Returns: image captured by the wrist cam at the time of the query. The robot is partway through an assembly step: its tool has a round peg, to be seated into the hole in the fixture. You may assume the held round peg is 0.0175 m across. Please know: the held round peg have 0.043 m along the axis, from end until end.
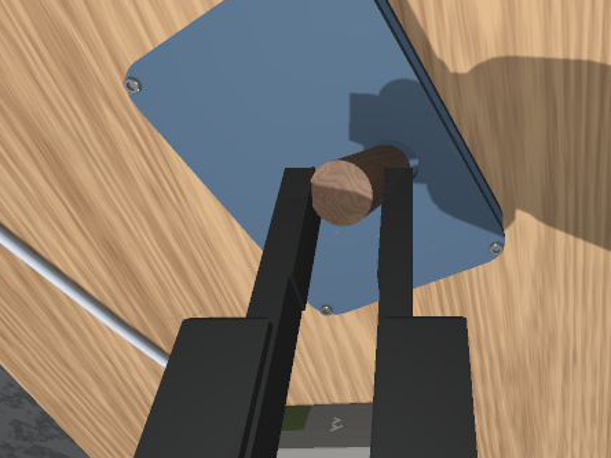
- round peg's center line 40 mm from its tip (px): (344, 191)
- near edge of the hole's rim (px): (399, 141)

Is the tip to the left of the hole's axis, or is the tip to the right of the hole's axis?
left

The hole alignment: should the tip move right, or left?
right
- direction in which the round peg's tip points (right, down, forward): [0.20, -0.20, 0.96]
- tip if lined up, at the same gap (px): (390, 170)

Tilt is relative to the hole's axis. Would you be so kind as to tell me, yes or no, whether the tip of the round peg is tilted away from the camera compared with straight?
Yes
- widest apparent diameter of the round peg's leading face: 50 px
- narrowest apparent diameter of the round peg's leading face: 47 px
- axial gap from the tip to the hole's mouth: 4.4 mm
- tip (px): (386, 169)
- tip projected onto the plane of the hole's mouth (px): (388, 163)
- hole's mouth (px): (391, 164)
